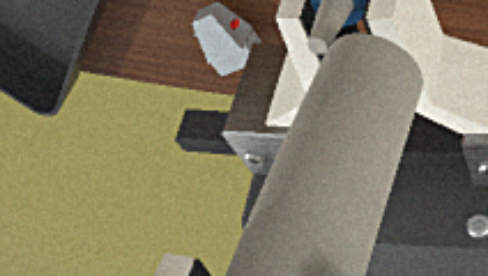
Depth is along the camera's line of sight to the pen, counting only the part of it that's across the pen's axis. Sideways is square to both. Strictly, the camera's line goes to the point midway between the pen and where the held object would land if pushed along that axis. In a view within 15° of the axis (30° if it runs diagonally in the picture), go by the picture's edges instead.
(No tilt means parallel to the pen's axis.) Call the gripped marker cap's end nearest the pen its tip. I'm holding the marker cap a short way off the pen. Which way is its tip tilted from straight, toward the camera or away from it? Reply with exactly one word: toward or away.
toward

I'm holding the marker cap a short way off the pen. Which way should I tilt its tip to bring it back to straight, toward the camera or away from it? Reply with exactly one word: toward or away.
away

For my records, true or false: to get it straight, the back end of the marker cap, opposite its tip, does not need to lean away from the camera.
True

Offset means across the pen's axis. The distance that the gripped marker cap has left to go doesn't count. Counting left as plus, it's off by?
-9 mm

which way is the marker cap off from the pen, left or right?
right

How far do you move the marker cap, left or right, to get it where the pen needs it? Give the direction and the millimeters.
9 mm left

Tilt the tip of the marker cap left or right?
Left

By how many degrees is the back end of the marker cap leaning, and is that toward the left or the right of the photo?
2.1°, toward the left.

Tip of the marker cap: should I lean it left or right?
Left.
